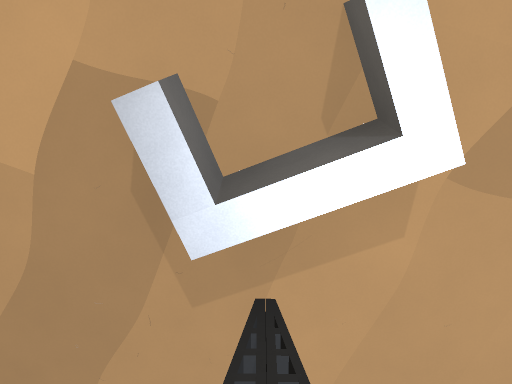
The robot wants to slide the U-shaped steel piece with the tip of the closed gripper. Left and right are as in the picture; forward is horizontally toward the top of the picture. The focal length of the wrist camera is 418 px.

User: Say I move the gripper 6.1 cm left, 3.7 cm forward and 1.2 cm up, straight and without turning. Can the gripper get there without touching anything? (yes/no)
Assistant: yes

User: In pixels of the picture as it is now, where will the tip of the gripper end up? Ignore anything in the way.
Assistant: (99, 241)

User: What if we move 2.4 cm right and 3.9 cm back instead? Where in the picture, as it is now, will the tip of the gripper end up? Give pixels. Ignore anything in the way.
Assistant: (317, 381)

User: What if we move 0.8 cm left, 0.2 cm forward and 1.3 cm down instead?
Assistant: (247, 288)
